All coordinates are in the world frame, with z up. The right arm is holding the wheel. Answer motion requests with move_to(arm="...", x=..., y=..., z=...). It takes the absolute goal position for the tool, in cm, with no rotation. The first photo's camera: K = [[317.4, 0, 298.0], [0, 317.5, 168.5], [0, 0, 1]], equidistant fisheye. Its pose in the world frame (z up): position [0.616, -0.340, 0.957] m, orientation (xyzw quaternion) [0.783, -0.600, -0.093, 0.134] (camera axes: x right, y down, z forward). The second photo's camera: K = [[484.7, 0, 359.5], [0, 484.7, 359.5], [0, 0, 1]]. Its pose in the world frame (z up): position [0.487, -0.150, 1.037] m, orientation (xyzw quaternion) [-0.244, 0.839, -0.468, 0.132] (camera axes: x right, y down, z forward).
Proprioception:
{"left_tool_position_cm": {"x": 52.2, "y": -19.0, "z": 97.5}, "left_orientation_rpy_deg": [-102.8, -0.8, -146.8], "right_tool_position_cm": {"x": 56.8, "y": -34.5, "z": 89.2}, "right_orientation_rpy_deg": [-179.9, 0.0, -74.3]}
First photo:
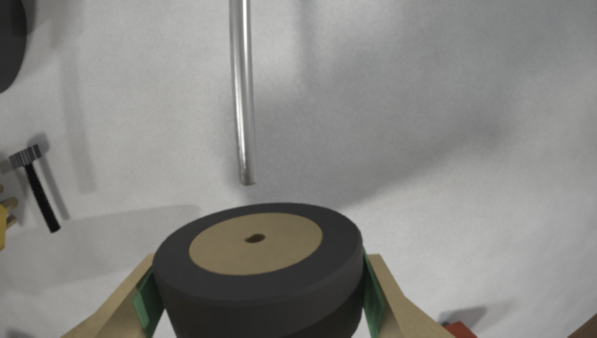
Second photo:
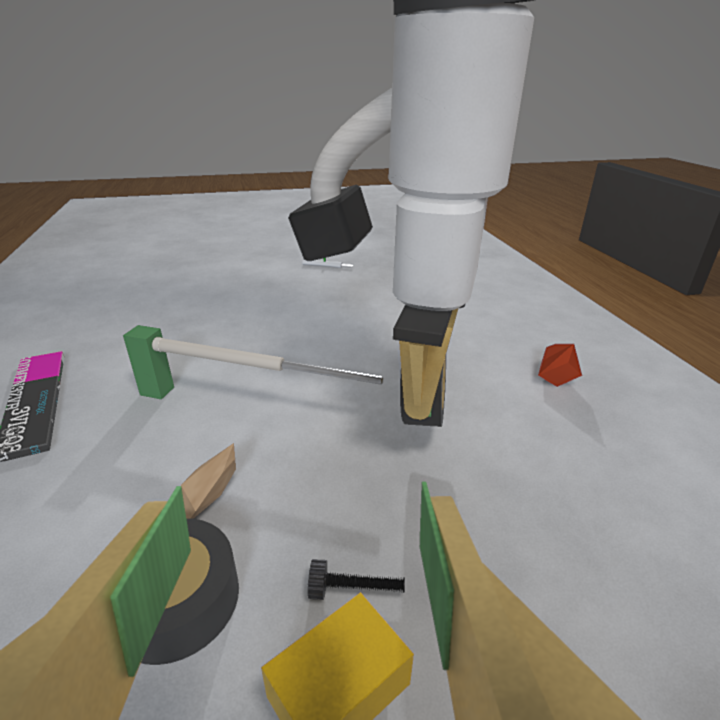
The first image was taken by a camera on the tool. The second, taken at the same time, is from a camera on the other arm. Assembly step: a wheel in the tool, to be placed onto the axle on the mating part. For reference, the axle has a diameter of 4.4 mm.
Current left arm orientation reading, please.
[-102.8, -0.8, -146.8]

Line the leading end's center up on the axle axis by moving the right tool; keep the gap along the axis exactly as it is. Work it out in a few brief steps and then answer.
Now at {"x": 56.8, "y": -34.5, "z": 89.2}
Move by {"x": 0.0, "y": 0.1, "z": -0.3}
x: 56.8 + 0.0 = 56.8
y: -34.5 + 0.1 = -34.4
z: 89.2 - 0.3 = 88.9
=> move_to(arm="right", x=56.8, y=-34.4, z=88.9)
